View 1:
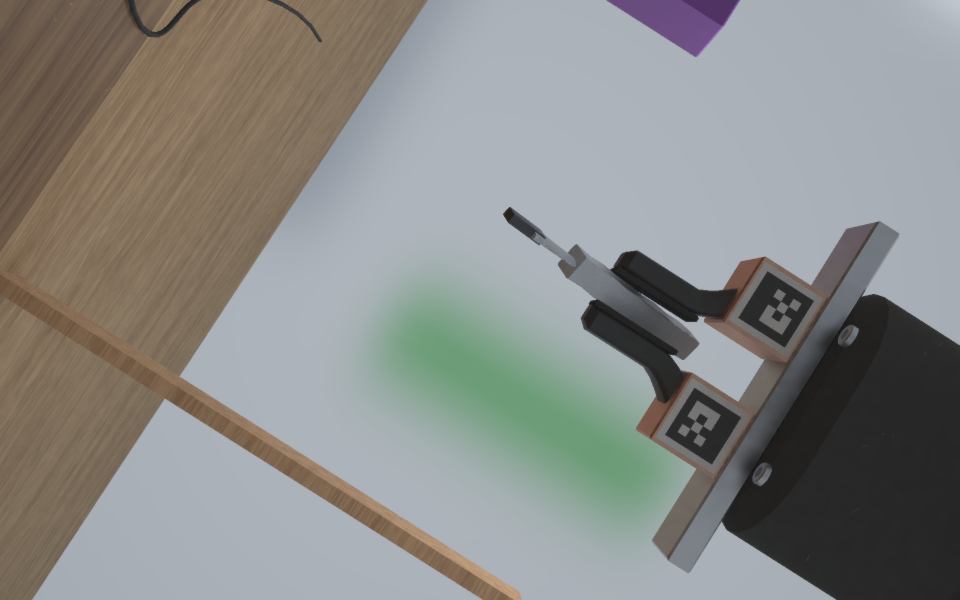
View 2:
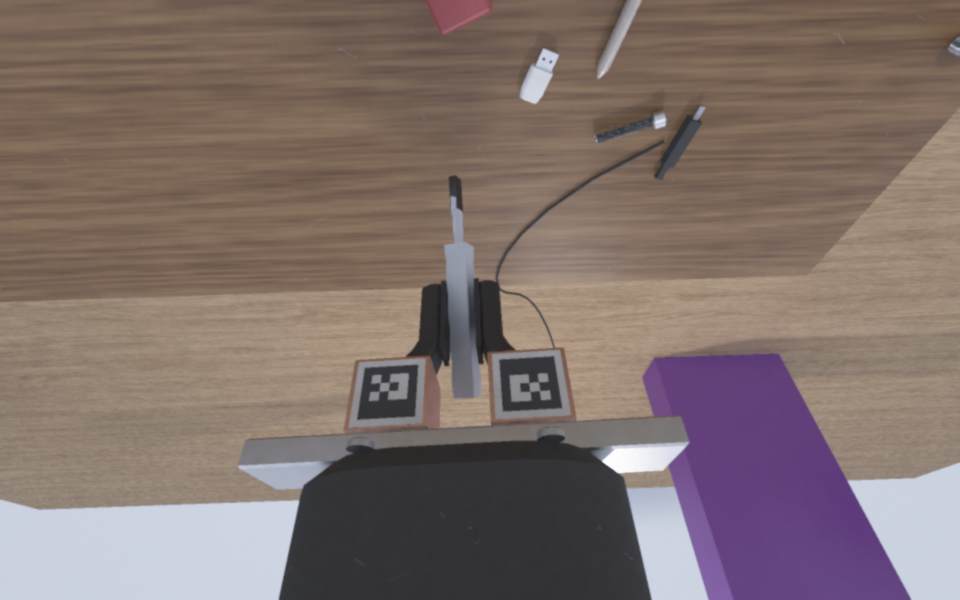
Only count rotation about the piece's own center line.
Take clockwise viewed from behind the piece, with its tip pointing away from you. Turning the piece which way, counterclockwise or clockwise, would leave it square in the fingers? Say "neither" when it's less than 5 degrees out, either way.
clockwise
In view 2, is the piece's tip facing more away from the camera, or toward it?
away
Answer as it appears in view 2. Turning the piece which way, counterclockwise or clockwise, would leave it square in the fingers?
clockwise
